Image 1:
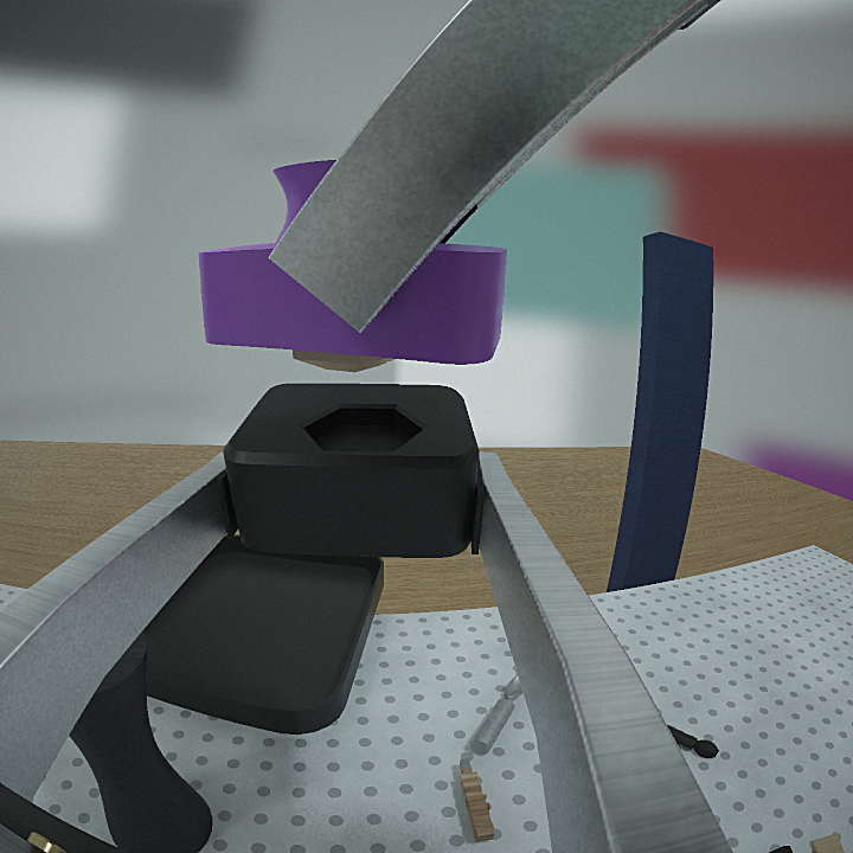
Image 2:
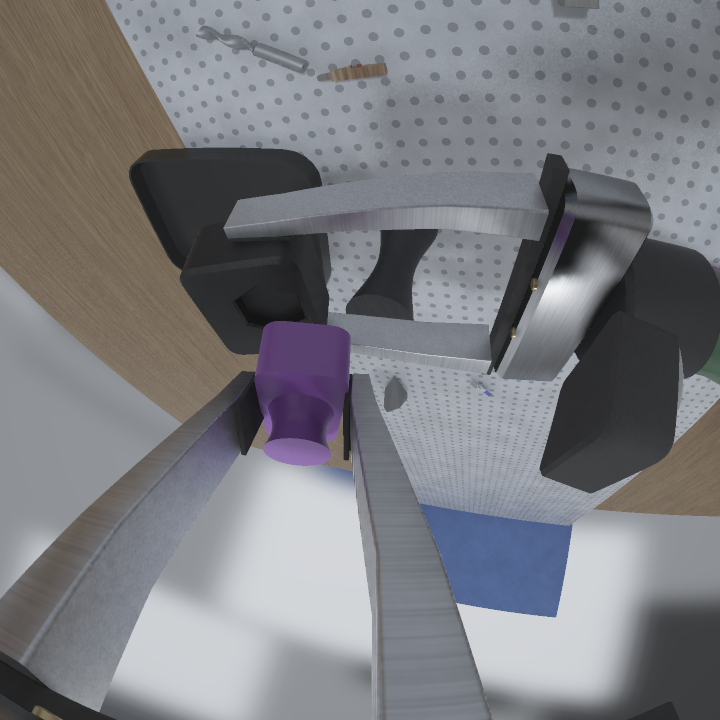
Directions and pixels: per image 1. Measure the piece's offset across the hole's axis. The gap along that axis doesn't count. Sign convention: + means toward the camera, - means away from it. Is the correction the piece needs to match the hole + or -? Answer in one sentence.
The correction is -.

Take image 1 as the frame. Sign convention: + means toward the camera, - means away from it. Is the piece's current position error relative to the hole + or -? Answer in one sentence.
The error is +.

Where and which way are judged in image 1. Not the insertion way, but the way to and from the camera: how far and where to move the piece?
18.0 mm farther from the camera

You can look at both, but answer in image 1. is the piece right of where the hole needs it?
no

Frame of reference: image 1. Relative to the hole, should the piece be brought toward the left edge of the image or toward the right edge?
It should be brought toward the right edge.

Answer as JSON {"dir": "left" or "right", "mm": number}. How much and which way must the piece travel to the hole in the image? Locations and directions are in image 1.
{"dir": "right", "mm": 2.4}
